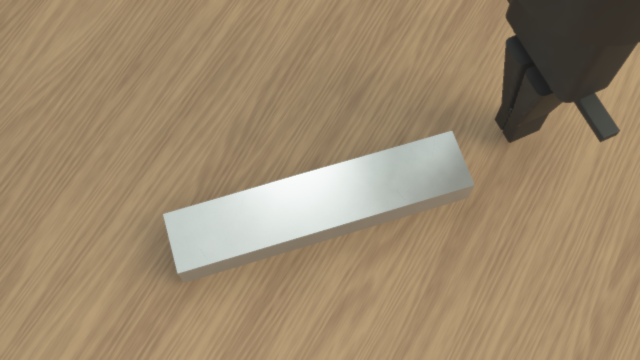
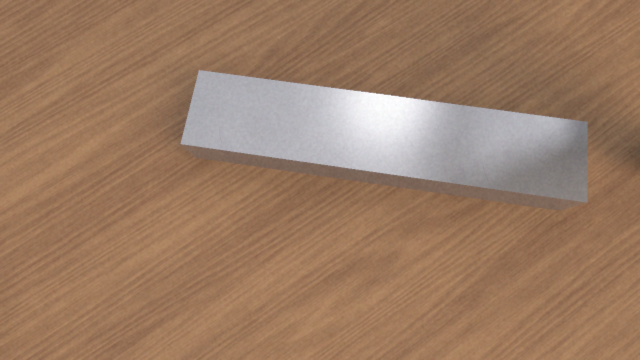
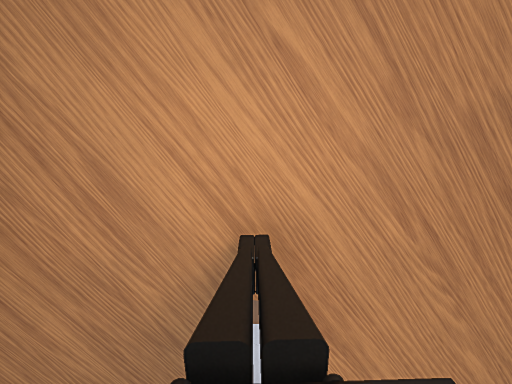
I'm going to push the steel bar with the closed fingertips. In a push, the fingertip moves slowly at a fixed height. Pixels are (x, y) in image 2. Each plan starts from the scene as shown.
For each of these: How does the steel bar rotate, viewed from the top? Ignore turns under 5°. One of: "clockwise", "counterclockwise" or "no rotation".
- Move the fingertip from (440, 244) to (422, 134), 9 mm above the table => counterclockwise
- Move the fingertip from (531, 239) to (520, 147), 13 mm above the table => counterclockwise
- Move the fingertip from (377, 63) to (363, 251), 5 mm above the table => counterclockwise
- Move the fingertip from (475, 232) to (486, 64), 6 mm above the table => counterclockwise
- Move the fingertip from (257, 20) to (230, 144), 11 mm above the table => counterclockwise
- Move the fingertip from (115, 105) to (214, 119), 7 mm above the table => no rotation
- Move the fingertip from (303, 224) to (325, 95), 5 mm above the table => clockwise
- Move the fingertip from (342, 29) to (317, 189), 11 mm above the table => counterclockwise
